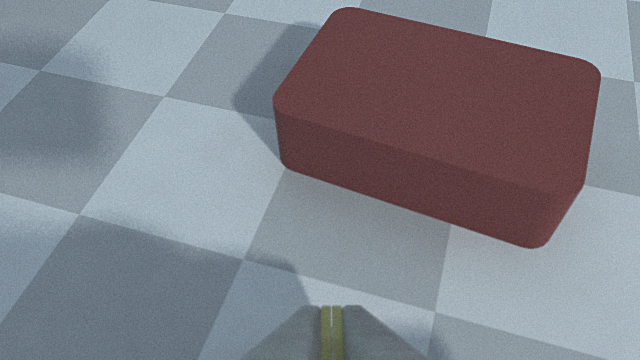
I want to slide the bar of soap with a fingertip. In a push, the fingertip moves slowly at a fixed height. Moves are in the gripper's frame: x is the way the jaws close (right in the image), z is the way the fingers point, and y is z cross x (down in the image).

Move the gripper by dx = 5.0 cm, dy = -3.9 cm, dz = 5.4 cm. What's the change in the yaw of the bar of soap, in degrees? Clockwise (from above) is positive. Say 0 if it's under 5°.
-39

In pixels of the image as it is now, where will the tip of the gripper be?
[502, 109]

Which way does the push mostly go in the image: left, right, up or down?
up

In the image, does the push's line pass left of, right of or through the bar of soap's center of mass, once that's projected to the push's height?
Right of it
